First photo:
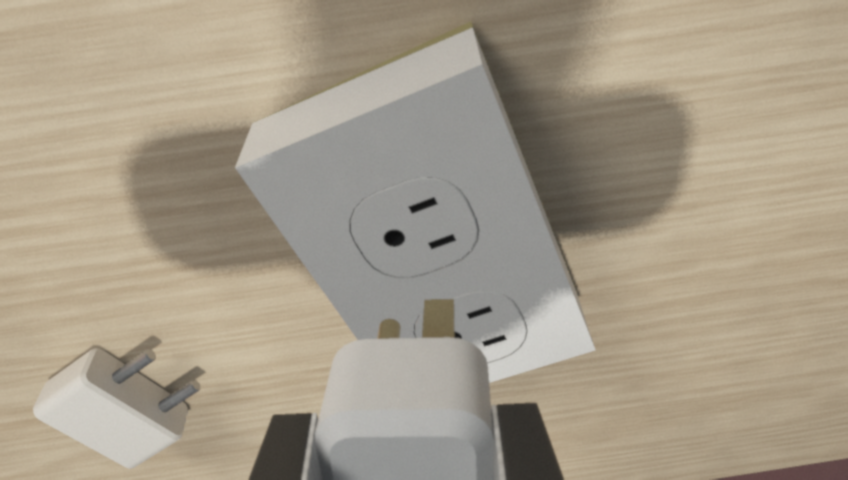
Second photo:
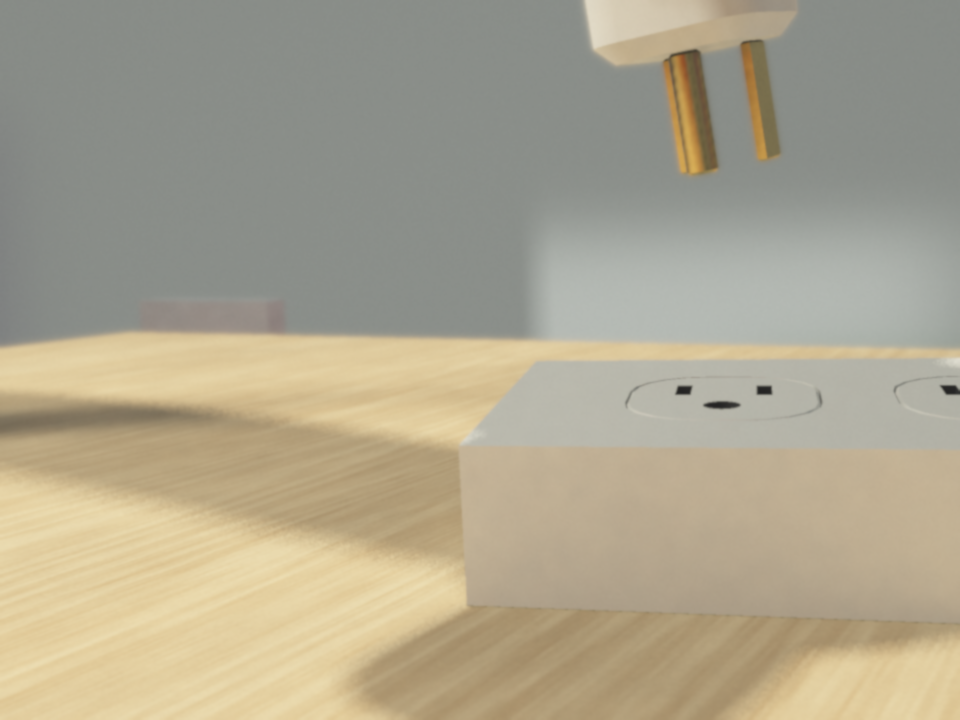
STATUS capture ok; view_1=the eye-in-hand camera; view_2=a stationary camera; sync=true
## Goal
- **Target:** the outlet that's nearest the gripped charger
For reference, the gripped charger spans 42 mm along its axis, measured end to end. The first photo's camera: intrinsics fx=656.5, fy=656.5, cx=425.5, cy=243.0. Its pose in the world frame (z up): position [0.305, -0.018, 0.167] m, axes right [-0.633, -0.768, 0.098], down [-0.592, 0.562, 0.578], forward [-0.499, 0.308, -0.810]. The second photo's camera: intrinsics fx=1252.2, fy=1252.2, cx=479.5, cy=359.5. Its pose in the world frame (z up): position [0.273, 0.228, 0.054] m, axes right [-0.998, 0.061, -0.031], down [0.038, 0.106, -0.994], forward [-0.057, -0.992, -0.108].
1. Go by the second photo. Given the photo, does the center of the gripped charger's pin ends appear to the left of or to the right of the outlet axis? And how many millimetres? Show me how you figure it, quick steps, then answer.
Leading end at (718, 169), outlet at (722, 396)
Gap along the axis ≈ 35.4 mm
Pushed straight in, it lands at (721, 396)
Its miss has a component of 1.6 px left
Scale that way ≈ 6.48 px/mm
Offset = 1.6 / 6.48 = 0.2 mm
=> 0.2 mm left
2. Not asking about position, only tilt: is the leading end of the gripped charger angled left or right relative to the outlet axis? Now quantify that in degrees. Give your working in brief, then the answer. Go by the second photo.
Leading end at (718, 169)
20 mm back along its center line: (697, 36)
If it were straight, that would be at (716, 34)
The difference has a component of 19.5 px left
At about 6.81 px/mm, that's 19.5 / 6.81 = 2.9 mm
Its back end leans asin(2.9 / 20) = 8° that way, so its leading end points right
=> 8 degrees right
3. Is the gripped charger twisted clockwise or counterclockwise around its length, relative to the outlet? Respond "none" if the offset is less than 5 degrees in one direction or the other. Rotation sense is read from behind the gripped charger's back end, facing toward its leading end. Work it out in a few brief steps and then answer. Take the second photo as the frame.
Across its leading end, its midline runs from (675, 176) to (762, 162)
Matched to the outlet, that would run from (672, 178) to (765, 160)
So it's rolled about 20° clockwise
=> clockwise
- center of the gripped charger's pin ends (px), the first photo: (417, 325)
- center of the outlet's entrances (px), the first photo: (414, 230)
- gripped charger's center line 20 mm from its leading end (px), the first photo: (412, 388)
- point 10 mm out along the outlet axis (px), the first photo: (415, 254)
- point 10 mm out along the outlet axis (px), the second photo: (722, 334)
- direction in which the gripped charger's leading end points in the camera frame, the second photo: [0.19, 0.97, 0.16]
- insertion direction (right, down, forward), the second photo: [0.05, 0.98, 0.18]
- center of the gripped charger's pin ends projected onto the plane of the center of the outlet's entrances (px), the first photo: (414, 229)
